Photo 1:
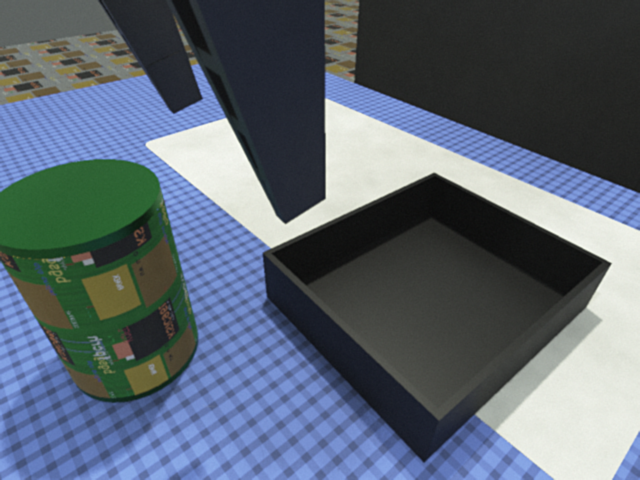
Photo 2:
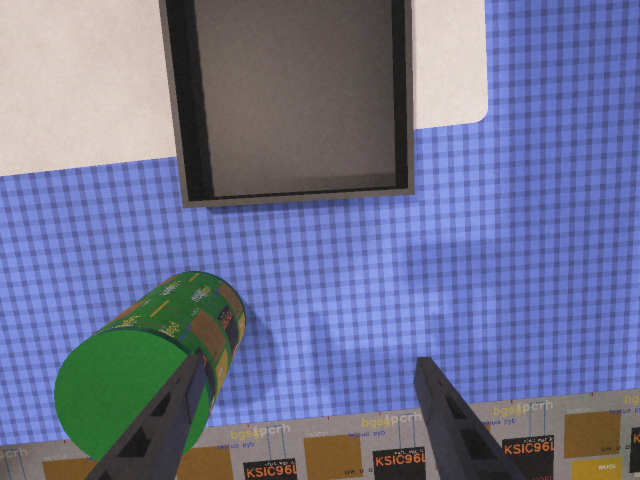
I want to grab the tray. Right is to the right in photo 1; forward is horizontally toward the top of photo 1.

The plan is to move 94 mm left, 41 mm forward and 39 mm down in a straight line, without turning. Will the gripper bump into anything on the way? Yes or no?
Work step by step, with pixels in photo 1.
Path of the gripper's tip: (232, 145) to (39, 183)
Height above the table: 160 mm to 120 mm
Nothing is in the way.
Answer: No
